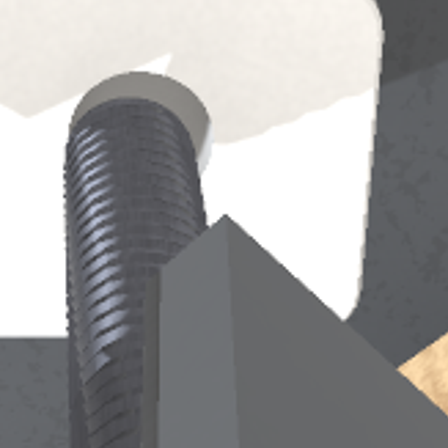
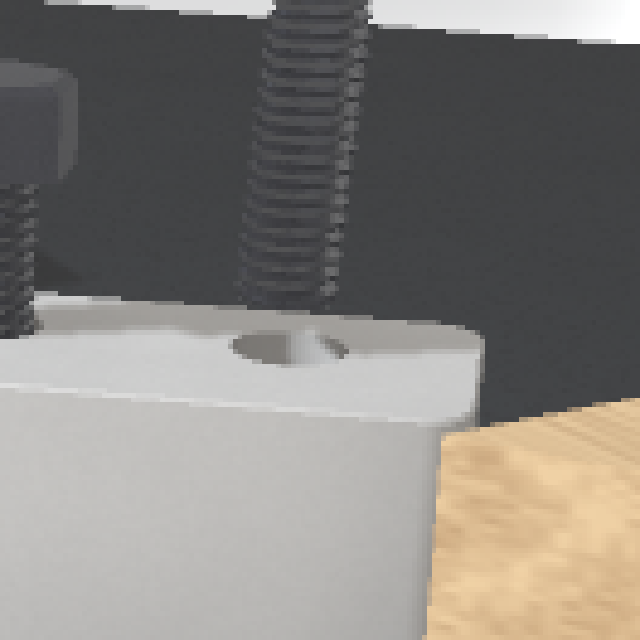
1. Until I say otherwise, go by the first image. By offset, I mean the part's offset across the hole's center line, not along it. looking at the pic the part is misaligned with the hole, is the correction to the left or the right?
to the right
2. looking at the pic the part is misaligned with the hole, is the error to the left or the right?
to the left
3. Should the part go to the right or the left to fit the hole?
It should go to the right.
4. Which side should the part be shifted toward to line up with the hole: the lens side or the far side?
the far side
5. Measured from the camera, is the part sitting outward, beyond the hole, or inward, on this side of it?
Inward
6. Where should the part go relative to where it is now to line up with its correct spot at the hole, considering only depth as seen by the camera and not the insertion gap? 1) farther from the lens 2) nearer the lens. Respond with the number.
1
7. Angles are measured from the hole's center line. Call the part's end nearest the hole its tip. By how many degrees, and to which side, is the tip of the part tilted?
4° to the left
